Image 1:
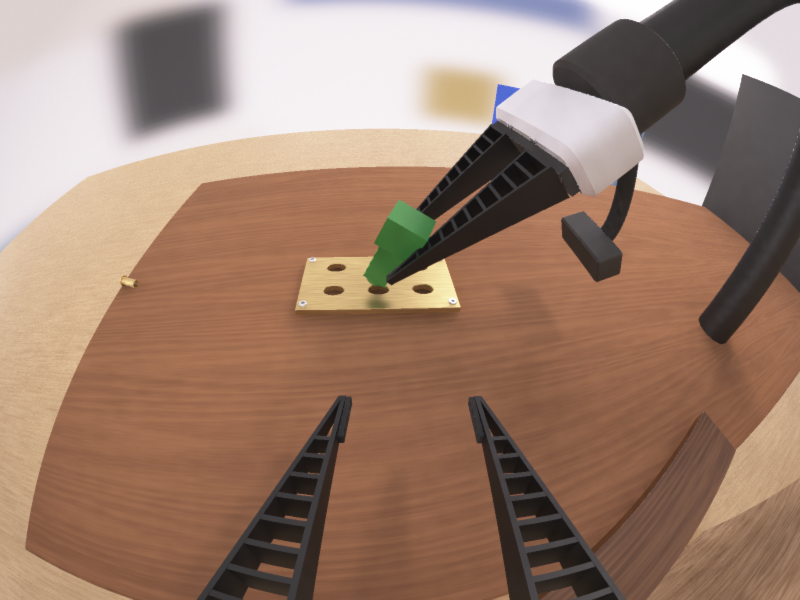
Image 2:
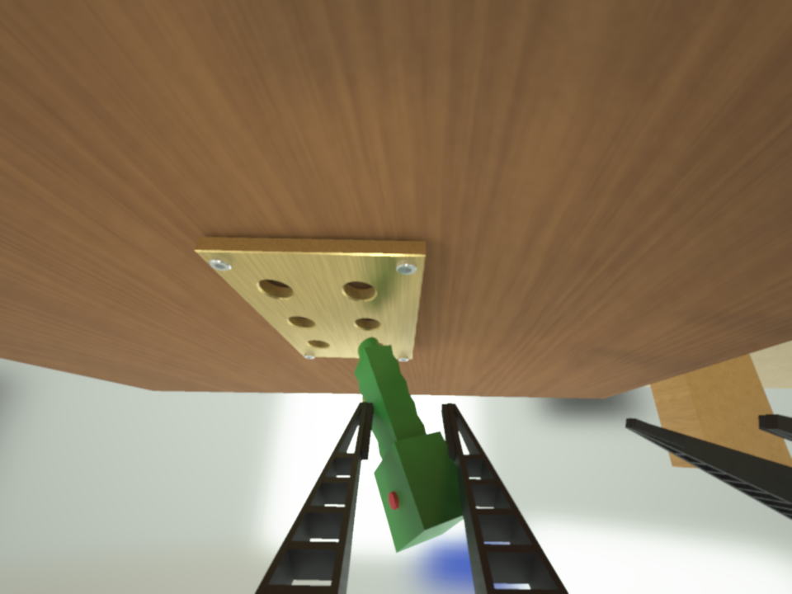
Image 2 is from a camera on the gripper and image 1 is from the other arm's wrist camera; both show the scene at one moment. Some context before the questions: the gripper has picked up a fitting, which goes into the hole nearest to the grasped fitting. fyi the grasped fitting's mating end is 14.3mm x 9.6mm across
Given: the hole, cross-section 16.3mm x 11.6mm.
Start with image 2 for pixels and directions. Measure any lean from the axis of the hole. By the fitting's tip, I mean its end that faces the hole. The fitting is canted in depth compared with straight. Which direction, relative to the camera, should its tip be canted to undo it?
Toward the camera

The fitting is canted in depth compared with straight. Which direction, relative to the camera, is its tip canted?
Away from the camera

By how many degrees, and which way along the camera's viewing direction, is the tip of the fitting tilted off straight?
20.1° away from the camera

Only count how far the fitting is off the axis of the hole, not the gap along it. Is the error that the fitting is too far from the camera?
Yes

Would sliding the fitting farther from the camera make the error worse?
Yes

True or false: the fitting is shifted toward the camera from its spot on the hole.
False

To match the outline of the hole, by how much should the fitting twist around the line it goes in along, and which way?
Anticlockwise, 22.4°.

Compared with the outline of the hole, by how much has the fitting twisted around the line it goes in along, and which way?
Clockwise, 22.4°.

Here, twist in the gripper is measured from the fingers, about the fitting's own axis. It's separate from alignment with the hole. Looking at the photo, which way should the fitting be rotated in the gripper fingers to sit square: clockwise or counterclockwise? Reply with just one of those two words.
counterclockwise

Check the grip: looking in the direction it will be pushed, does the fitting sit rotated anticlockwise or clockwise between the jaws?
It sits rotated clockwise between the jaws.

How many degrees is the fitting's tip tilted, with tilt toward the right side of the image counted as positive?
-19.5°
